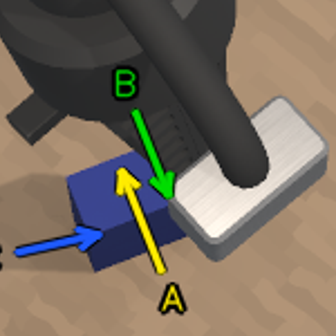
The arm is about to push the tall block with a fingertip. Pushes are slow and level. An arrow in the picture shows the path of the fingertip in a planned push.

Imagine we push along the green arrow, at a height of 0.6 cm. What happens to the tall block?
It slides, and turns clockwise by about 20° (seen from above).

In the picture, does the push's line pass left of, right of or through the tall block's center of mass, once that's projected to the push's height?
Right of it

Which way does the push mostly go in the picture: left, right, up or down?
down

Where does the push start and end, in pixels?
From [135, 112] to [168, 194]
